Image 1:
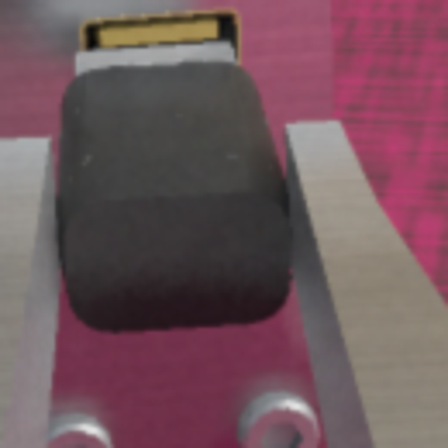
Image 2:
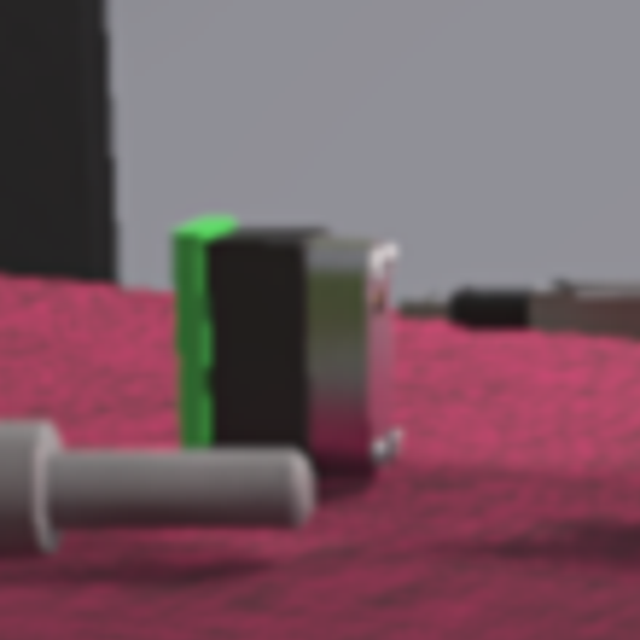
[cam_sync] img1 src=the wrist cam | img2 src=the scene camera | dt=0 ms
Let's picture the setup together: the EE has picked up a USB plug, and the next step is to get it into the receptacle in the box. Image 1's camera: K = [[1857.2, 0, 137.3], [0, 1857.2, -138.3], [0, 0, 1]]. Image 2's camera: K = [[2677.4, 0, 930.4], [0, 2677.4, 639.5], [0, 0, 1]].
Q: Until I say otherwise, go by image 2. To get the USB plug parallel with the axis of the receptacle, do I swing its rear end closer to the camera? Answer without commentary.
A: No
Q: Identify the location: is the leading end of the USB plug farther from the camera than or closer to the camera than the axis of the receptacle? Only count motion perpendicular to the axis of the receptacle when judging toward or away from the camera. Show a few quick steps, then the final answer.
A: Image 2: tip at (406, 306), receptacle at (379, 303)
Image 1: tip at (155, 74), receptacle at (161, 47)
Let g be the gap along the axis, d the offset away from image 2's camera, and s the offset downward in image 2
s ≈ 0.5 mm
In image 2 it looks 6.0 mm out along the axis: 0.98 g + 0.18 d = 6.0
In image 1 it looks -1.5 mm across the axis (right is positive): 0.8 d - 0.61 s = -1.5
Solving: g = 6.4 mm, d = -1.5 mm
Answer: Closer
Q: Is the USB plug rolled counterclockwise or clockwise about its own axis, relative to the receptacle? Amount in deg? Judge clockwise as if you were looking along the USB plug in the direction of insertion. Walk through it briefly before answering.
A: Across its tip, its midline runs from (405, 296) to (406, 315)
Matched to the receptacle, that would run from (406, 296) to (406, 315)
So it's rolled about 1° counterclockwise
Answer: Counterclockwise, 1 deg
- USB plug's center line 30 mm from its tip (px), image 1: (171, 209)
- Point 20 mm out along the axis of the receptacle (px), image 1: (209, 122)
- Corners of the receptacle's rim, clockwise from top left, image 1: (83, 22), (236, 11), (238, 71), (85, 83)
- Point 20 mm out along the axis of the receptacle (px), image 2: (467, 305)
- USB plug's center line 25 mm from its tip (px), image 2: (512, 309)
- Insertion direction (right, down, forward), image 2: [-1.00, -0.02, -0.02]
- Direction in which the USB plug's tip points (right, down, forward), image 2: [-0.99, -0.05, 0.11]
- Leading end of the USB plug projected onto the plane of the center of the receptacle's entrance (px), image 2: (378, 305)
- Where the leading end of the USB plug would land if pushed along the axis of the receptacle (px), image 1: (142, 52)
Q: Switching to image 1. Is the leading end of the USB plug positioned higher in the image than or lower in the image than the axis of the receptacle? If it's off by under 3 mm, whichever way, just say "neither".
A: neither
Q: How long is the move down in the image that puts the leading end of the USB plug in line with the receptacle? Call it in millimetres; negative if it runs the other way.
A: -0.3
